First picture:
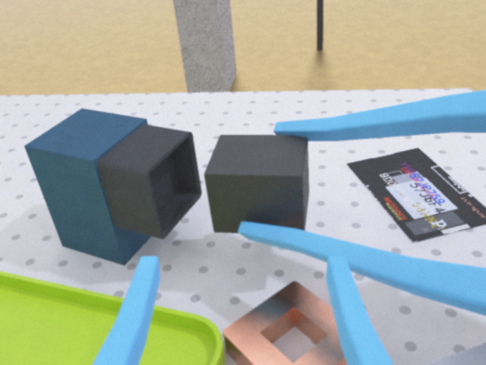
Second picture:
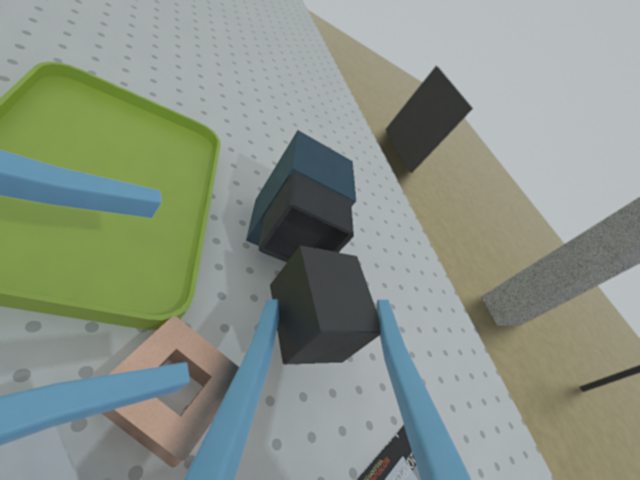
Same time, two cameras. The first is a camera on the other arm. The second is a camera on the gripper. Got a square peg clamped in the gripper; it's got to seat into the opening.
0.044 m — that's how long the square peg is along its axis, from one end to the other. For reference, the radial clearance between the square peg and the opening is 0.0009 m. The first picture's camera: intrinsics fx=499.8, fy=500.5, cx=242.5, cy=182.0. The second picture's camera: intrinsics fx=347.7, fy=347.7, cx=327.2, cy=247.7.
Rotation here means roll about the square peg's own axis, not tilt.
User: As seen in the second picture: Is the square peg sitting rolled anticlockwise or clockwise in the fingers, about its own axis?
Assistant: clockwise
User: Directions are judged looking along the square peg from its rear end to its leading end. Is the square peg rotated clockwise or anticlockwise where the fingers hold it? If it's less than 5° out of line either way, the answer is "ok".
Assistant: clockwise
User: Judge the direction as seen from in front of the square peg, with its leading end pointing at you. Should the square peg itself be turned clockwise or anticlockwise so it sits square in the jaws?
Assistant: clockwise
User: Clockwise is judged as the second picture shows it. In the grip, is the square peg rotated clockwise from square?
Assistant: yes
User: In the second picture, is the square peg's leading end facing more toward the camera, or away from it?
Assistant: away
